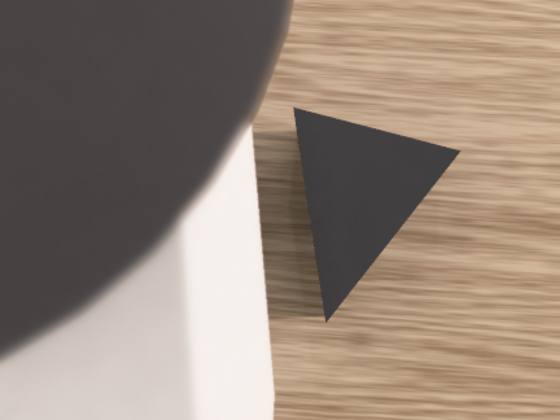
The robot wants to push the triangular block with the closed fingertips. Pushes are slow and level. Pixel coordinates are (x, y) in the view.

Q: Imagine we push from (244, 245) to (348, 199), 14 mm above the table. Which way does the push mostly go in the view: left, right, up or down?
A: right

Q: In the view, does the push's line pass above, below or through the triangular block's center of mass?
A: Through it

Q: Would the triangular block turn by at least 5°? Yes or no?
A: No
